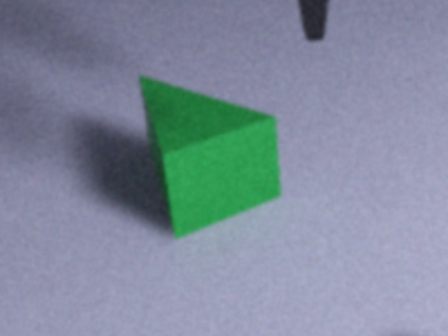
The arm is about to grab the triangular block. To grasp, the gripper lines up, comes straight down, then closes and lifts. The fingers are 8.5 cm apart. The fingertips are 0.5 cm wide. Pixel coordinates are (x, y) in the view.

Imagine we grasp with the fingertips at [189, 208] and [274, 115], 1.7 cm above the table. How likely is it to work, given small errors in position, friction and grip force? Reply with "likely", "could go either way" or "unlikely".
could go either way
